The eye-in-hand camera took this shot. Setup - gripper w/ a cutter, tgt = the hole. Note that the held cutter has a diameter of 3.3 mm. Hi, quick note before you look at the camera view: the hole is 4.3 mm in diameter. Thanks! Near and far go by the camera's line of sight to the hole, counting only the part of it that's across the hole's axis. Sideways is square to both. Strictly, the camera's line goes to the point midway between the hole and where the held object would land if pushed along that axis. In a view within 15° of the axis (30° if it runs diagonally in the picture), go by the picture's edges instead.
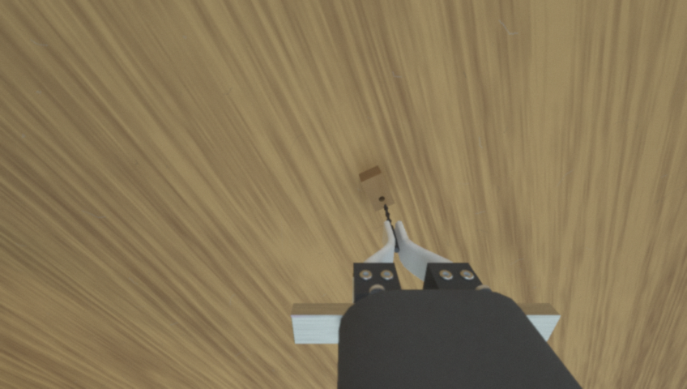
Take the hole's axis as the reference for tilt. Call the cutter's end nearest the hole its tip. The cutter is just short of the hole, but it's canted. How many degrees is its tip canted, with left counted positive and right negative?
-5°
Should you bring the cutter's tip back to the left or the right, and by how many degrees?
The left, 5°
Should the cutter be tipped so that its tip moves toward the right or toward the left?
Its tip should move toward the left.
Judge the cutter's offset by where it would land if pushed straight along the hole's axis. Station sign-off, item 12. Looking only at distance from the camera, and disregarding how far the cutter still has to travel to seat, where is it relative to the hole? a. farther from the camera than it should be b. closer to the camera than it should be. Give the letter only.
a
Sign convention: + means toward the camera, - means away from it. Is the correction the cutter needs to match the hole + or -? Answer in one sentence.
The correction is +.
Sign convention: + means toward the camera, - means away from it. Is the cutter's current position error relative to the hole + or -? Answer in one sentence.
The error is -.
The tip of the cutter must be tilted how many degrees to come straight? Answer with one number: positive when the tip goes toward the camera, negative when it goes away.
+5°
